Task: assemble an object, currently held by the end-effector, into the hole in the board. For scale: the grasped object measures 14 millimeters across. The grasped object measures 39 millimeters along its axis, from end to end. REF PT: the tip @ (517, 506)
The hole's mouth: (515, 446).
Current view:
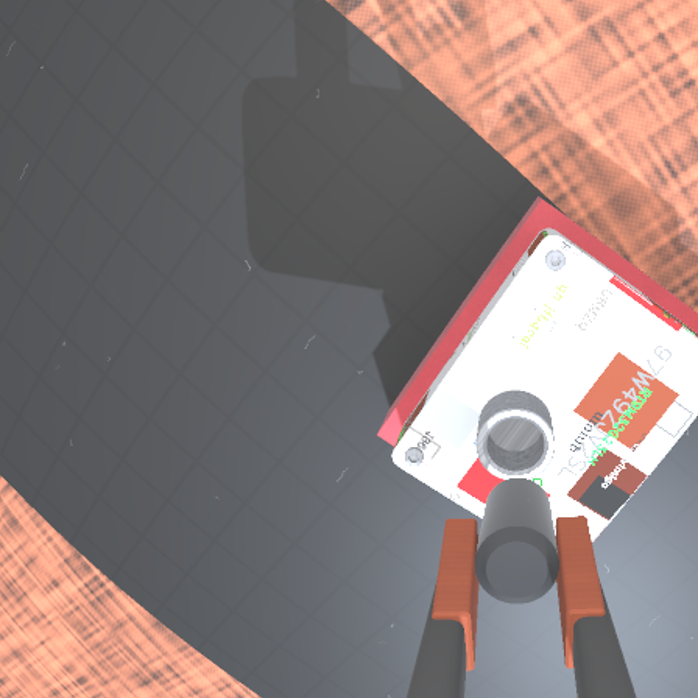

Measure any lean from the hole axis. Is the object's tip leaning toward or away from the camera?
It's leaning away from the camera.
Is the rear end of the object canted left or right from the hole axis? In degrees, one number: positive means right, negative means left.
-1
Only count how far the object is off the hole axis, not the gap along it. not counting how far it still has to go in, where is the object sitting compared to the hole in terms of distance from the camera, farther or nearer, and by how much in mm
farther, 4.8 mm
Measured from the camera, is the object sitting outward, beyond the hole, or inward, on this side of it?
Outward
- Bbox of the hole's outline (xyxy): [486, 419, 544, 472]
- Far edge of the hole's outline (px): (516, 472)
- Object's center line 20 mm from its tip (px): (517, 534)
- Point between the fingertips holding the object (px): (516, 544)
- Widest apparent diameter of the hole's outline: 58 px
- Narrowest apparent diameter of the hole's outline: 53 px
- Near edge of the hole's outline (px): (515, 419)
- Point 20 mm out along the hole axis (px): (516, 482)
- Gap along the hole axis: 0.0224 m
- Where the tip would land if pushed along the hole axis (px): (516, 464)
